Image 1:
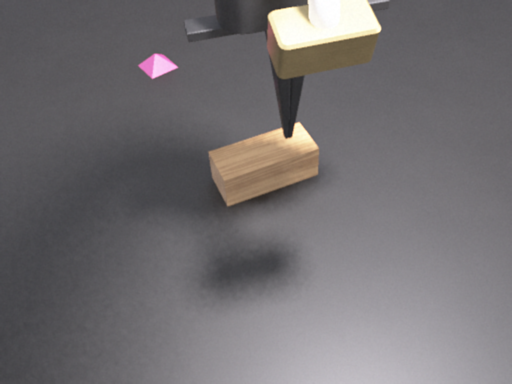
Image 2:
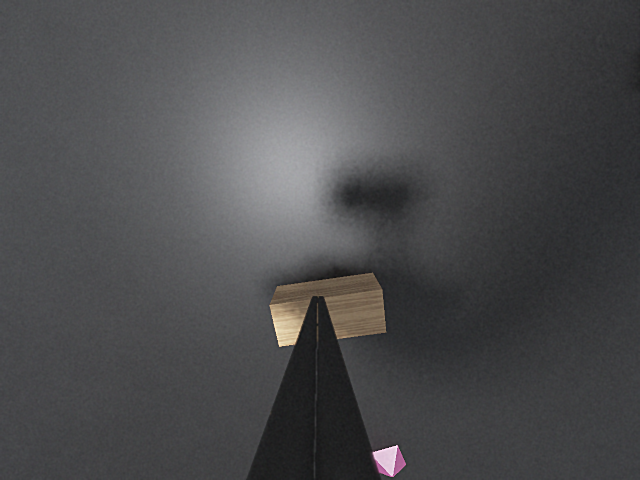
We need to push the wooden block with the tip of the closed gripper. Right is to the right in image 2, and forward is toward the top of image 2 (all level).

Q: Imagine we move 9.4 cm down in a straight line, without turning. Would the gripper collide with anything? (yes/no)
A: yes
